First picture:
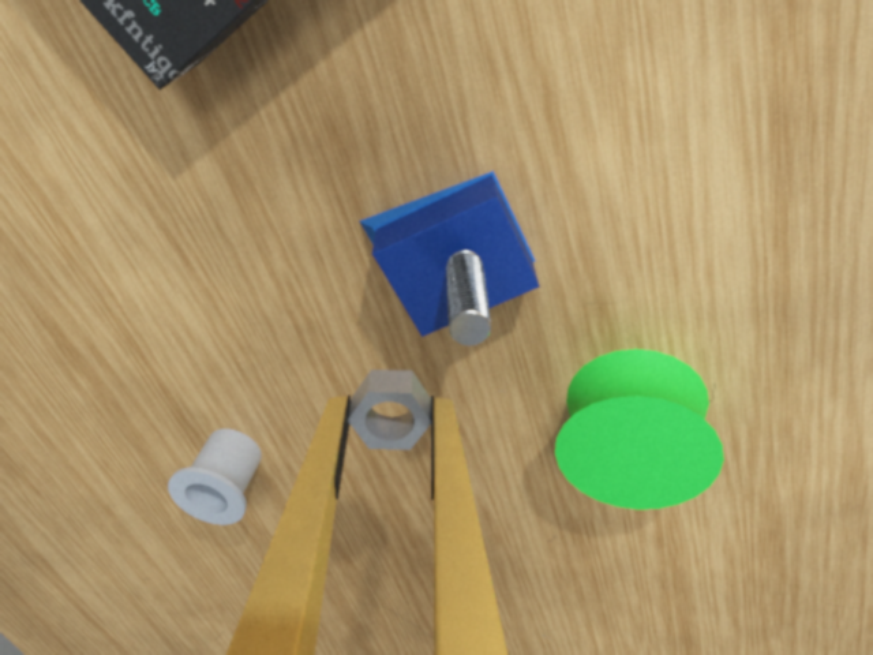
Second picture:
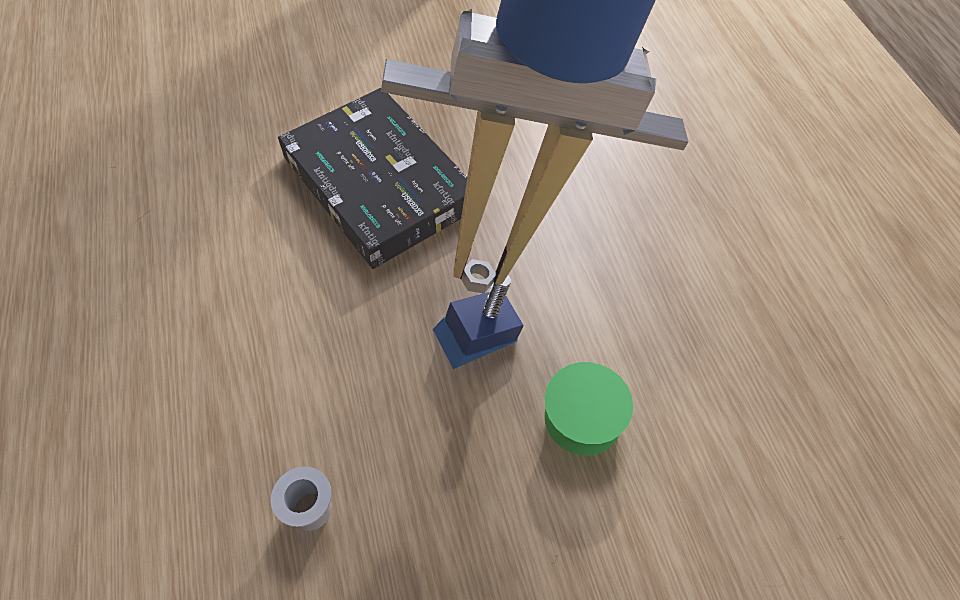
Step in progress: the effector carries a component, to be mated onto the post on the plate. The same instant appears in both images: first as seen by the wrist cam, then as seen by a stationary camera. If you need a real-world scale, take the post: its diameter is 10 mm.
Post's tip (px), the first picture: (470, 329)
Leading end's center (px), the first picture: (391, 397)
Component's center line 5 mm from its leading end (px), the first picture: (390, 411)
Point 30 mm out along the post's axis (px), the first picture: (477, 409)
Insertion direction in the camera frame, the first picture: [-0.01, -0.52, 0.85]
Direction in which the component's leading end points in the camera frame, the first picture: [-0.01, -0.52, 0.85]
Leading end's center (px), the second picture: (476, 281)
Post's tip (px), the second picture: (503, 279)
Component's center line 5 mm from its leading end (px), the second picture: (478, 275)
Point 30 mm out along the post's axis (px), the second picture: (516, 245)
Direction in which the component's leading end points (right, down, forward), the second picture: [-0.22, 0.60, 0.77]
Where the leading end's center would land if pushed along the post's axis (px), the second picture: (472, 292)
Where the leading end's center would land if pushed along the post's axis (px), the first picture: (393, 373)
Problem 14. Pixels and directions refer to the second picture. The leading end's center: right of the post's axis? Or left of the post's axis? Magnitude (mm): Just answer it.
13.8 mm left
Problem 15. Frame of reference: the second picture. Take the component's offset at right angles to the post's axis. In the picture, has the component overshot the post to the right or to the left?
It has overshot to the left.
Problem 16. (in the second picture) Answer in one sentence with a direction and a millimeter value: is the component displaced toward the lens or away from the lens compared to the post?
It is displaced 17.2 mm toward the lens.
